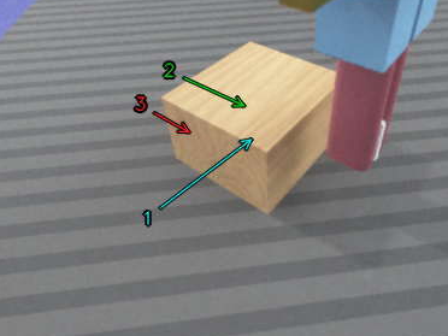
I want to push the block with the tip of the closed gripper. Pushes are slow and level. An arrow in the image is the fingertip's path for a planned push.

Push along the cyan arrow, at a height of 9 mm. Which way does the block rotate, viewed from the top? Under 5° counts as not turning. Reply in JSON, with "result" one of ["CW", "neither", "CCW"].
{"result": "neither"}
